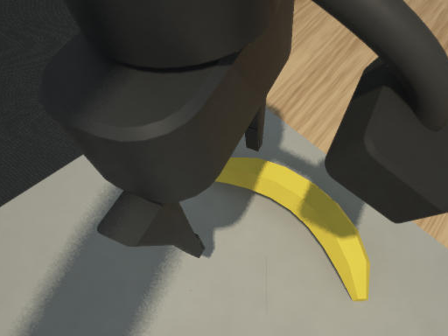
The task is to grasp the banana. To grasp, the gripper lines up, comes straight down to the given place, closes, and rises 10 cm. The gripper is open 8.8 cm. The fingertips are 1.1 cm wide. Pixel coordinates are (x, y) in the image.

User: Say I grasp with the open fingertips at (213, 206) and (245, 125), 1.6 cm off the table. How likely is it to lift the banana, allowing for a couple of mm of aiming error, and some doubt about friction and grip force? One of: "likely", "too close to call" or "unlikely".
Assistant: too close to call
